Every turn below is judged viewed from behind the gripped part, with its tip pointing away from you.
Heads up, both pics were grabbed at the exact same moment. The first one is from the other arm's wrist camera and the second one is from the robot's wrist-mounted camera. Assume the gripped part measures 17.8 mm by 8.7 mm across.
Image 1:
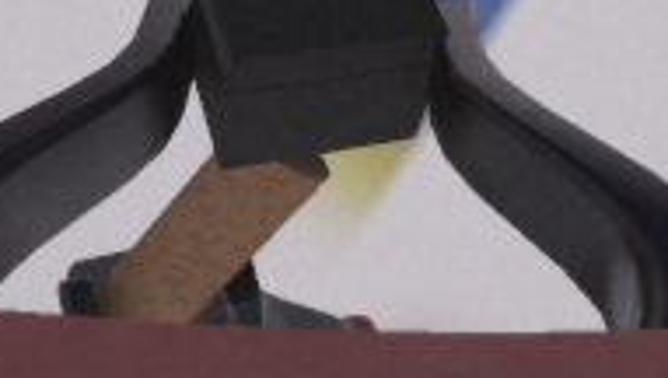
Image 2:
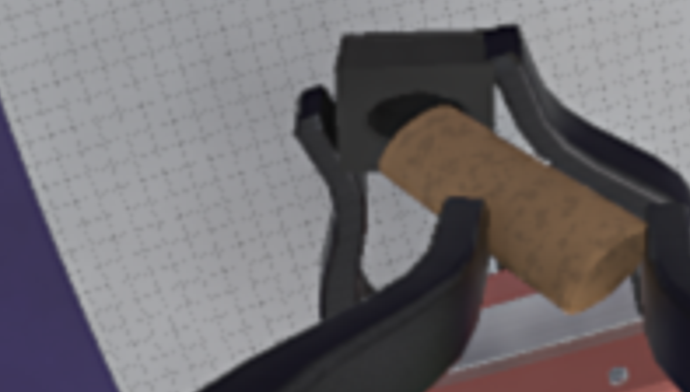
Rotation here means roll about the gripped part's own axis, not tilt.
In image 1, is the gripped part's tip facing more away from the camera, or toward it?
toward
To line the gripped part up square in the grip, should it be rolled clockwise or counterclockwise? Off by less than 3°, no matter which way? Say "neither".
clockwise
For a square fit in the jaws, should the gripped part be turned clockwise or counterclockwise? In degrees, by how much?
clockwise, 27°
